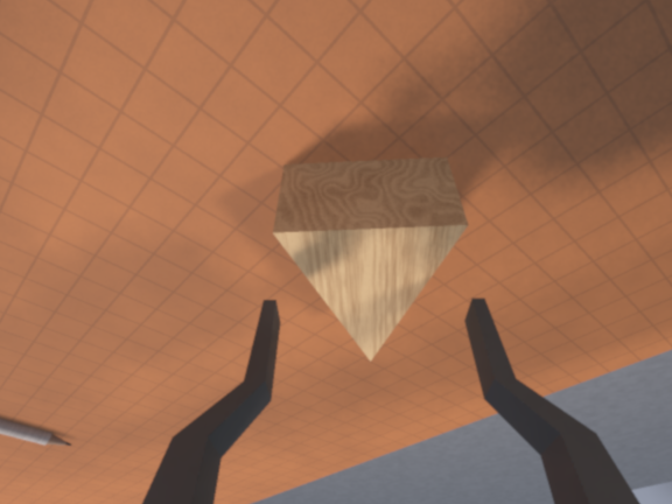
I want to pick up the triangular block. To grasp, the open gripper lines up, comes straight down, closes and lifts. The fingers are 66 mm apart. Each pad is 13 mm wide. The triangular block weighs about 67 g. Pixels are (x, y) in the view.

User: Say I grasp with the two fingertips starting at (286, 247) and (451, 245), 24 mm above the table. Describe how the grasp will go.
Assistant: It's held firmly, and lifts cleanly.
